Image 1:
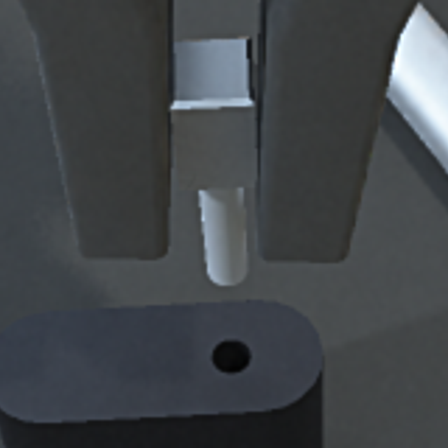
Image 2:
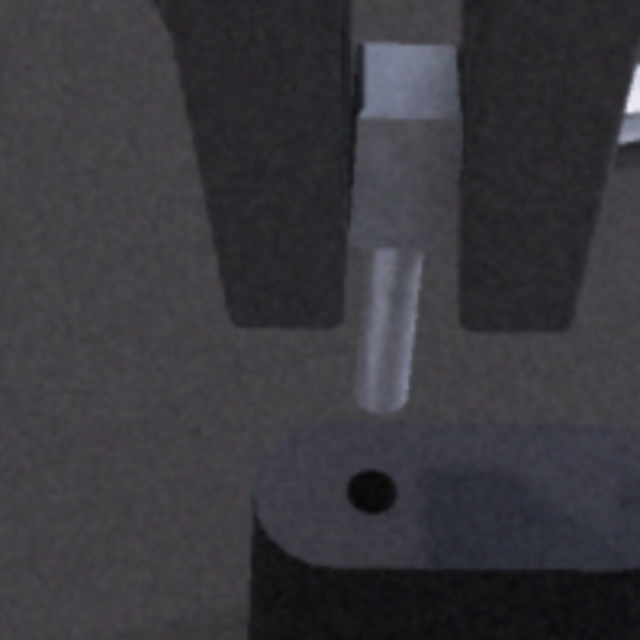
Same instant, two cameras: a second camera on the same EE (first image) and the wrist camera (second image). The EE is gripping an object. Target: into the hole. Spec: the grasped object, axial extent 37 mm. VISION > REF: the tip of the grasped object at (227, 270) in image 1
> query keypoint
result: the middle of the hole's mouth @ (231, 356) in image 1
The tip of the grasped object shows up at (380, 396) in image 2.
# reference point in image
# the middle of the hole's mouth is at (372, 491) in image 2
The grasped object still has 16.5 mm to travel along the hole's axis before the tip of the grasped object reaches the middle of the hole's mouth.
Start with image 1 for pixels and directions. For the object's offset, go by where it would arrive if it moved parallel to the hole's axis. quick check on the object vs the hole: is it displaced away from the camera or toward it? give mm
away from the camera, 0.7 mm
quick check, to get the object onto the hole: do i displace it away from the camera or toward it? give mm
toward the camera, 0.7 mm
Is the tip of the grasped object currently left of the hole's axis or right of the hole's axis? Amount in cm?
Right, 0.04 cm
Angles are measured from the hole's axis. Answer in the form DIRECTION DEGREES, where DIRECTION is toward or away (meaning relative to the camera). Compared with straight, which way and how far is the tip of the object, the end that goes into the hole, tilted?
away 5
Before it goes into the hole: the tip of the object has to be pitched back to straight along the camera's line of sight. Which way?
Toward the lens
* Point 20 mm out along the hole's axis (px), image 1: (222, 258)
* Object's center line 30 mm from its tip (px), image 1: (214, 111)
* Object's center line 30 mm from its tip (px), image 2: (404, 141)
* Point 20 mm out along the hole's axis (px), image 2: (387, 365)
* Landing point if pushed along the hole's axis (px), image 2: (368, 499)
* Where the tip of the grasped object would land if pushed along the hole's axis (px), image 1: (234, 350)
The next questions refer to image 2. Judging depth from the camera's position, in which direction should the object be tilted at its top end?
Toward the camera's position
